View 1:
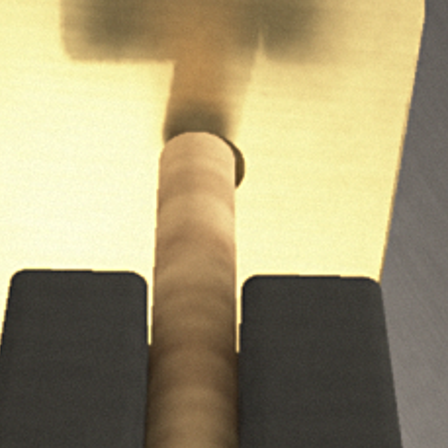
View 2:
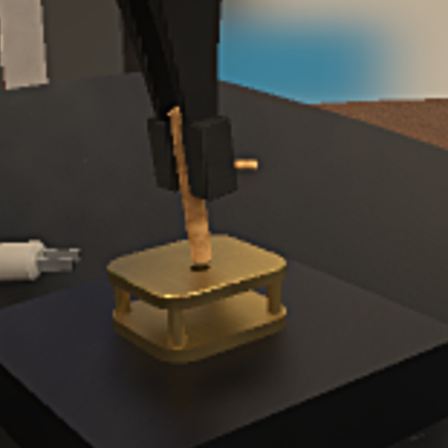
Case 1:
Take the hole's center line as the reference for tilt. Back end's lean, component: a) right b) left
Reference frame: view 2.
b
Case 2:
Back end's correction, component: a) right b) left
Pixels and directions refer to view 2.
a
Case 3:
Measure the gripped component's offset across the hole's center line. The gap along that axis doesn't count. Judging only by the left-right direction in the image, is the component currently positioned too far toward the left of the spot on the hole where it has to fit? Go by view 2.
No
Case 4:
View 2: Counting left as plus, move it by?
1.0 mm
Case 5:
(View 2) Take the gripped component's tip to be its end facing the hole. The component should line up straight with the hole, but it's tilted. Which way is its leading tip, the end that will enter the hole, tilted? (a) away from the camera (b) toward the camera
a
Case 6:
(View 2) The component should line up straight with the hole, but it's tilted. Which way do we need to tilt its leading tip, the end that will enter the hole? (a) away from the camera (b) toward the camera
b
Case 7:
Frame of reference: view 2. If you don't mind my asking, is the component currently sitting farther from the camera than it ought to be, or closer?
farther
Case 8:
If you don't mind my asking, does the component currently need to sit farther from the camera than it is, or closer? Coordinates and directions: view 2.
closer
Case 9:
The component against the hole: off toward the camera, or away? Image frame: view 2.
away
